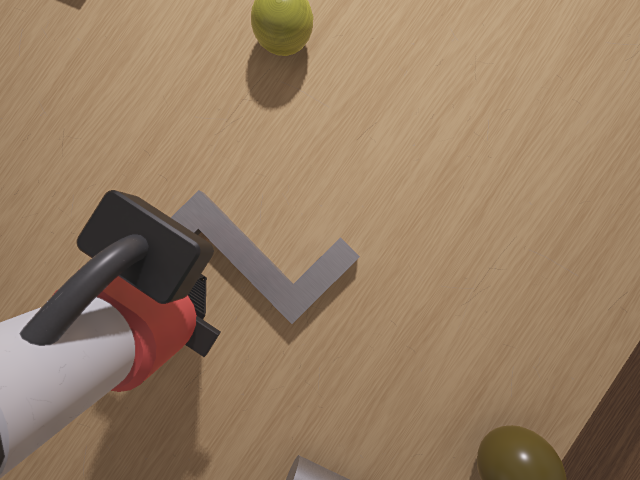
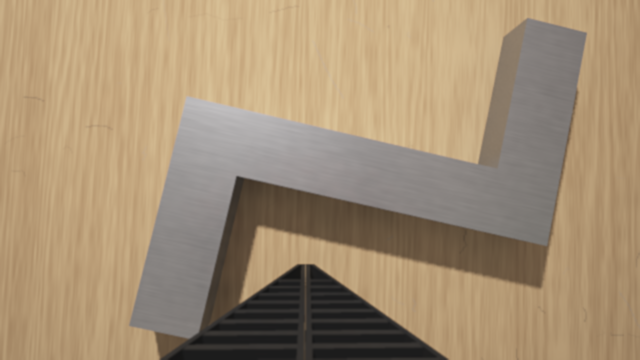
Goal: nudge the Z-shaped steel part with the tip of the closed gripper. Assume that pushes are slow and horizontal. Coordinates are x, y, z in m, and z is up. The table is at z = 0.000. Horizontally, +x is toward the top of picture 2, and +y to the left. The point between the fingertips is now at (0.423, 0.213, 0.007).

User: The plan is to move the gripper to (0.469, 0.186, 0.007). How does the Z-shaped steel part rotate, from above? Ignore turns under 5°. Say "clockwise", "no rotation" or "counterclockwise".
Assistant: no rotation

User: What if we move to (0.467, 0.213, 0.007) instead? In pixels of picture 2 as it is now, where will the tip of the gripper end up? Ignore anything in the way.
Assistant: (305, 166)
